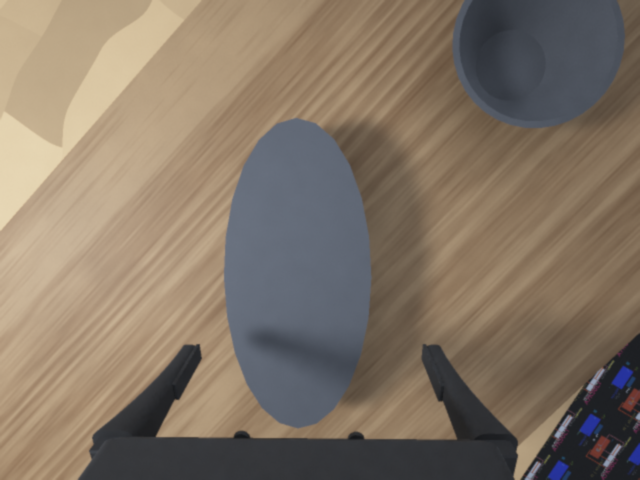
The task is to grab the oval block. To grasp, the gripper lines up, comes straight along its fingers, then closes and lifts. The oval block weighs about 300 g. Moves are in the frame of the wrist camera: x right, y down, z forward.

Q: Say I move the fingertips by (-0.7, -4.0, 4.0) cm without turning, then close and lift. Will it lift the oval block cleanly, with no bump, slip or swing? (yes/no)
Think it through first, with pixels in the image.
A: Open fingertips: (212, 261) and (388, 260)
Their height above the table: 1.3 cm
Way in: clear.
The fingers overlap it by 2.1 cm from their tips.
Width at the pads: 7.8 cm
Once gripped, the pads press on it head-on.
Weight: about 300 g
Center of mass: (299, 272)
The pads can hold that.
Answer: yes
